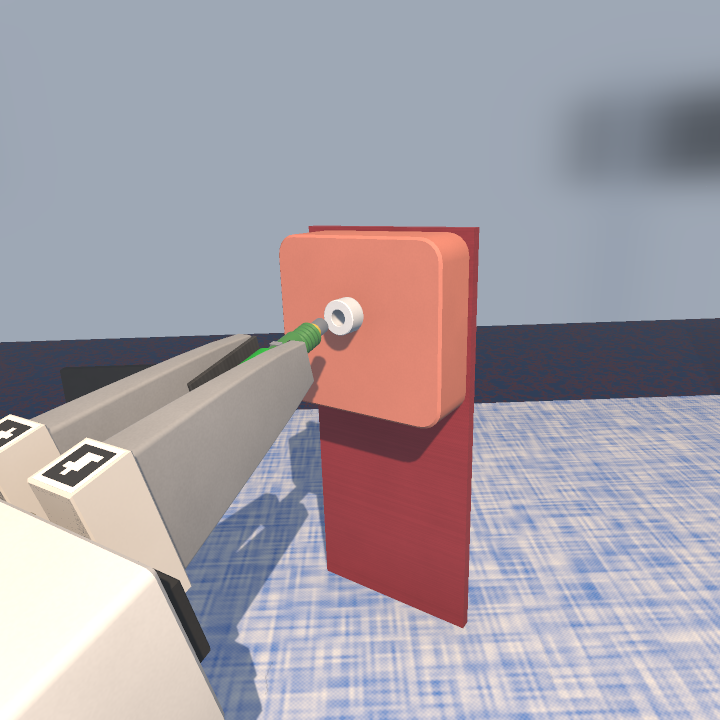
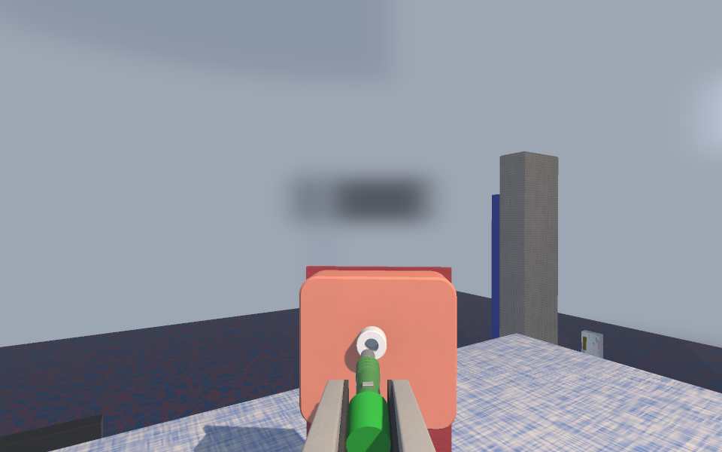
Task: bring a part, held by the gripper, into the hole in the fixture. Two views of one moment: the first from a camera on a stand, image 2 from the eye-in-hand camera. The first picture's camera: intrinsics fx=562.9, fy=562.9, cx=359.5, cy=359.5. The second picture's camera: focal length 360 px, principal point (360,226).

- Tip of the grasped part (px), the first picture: (321,324)
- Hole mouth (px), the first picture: (337,318)
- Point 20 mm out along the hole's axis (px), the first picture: (308,327)
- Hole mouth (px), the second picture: (371,345)
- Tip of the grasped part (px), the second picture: (367,354)
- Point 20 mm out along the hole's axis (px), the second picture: (369,360)
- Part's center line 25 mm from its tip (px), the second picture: (368,390)
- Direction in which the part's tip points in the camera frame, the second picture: [0.01, -0.25, 0.97]
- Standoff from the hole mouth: 9.7 mm
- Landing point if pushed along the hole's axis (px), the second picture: (368,348)
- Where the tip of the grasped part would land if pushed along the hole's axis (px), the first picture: (335,320)
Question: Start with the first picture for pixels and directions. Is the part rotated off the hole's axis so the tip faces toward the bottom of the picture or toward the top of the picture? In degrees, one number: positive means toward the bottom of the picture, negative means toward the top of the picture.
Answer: -14
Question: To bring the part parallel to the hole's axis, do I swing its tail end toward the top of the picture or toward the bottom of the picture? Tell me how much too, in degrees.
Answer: 14° up
